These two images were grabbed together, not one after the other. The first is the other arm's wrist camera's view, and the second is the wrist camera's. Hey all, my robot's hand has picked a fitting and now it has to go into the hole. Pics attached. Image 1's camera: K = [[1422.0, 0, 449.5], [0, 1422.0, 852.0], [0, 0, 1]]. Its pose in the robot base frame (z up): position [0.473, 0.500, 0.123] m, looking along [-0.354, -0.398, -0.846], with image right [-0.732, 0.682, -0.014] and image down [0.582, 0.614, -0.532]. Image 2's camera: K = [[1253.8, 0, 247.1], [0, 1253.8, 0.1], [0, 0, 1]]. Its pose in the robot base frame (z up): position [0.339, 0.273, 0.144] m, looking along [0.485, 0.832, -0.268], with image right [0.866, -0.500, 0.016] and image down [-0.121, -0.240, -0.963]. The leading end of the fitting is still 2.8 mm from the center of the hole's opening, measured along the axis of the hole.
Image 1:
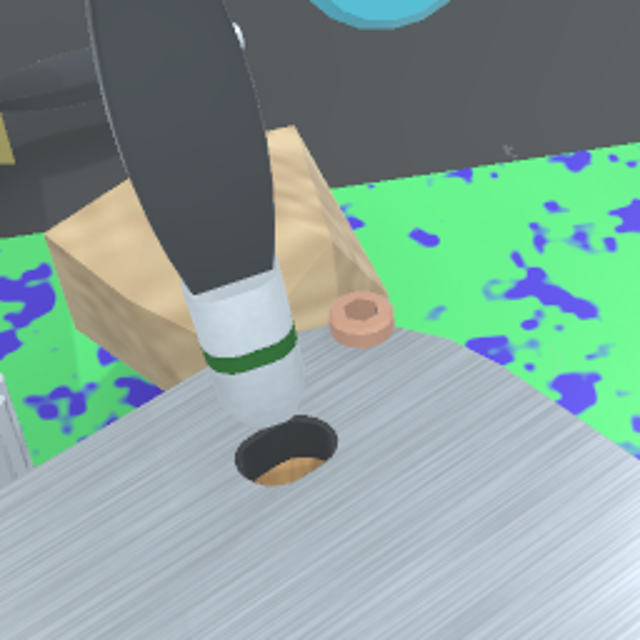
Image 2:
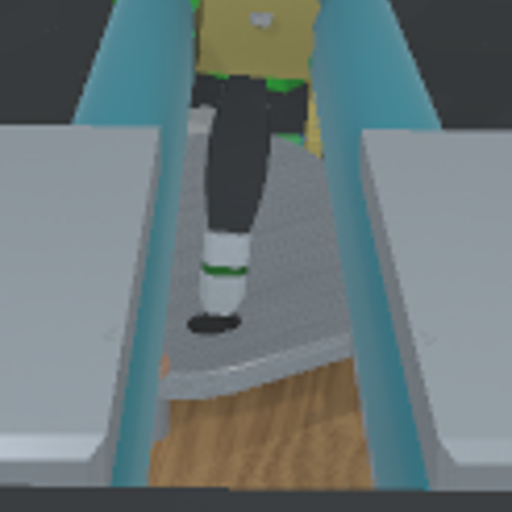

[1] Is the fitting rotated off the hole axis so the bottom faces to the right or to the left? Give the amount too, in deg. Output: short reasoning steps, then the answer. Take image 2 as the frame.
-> Bottom at (219, 310)
30 mm back along its center line: (241, 125)
If it were straight, that would be at (221, 128)
The difference has a component of 20.3 px to the right
At about 6.75 px/mm, that's 20.3 / 6.75 = 3.0 mm
Its top leans asin(3.0 / 30) = 6° that way, so its bottom points to the left
Answer: Left, 6°
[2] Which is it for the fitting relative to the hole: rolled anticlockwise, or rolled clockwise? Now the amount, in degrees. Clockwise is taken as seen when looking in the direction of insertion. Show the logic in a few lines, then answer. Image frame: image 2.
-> Across its bottom, its midline runs from (204, 309) to (233, 311)
Matched to the hole, that would run from (206, 312) to (231, 308)
So it's rolled about 23° clockwise
Answer: Clockwise, 23°
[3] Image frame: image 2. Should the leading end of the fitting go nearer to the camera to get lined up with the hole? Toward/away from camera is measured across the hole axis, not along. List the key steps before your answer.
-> Image 2: bottom at (219, 310), hole at (214, 322)
Image 1: bottom at (269, 412), hole at (286, 449)
Let g be the gap along the axis, d the offset away from image 2's camera, and s the offset to the right in image 2
s ≈ 0.8 mm
In image 2 it looks 1.8 mm out along the axis: 0.87 g + 0.5 d = 1.8
In image 1 it looks 3.0 mm out along the axis: 0.75 g - 0.66 d - 0.06 s = 3.0
Solving: g = 2.9 mm, d = -1.4 mm
Answer: No
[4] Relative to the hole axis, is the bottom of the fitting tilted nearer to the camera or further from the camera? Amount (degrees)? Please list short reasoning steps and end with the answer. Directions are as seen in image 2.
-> If it were straight, the fitting would be seen about 61° from end-on
It's seen about 64° from end-on
Its top leans 64 - 61 = 3° further from the camera, so its bottom points nearer to the camera
Answer: Nearer, 3°
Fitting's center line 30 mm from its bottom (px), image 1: (165, 47)
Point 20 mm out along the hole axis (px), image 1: (254, 224)
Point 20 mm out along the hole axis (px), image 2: (215, 204)
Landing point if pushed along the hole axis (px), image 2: (219, 327)
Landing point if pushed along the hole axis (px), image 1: (273, 440)
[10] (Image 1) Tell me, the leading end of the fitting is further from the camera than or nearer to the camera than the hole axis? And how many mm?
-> Further, 1.3 mm
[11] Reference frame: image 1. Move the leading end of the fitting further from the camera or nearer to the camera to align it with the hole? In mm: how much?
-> Nearer, 1.3 mm
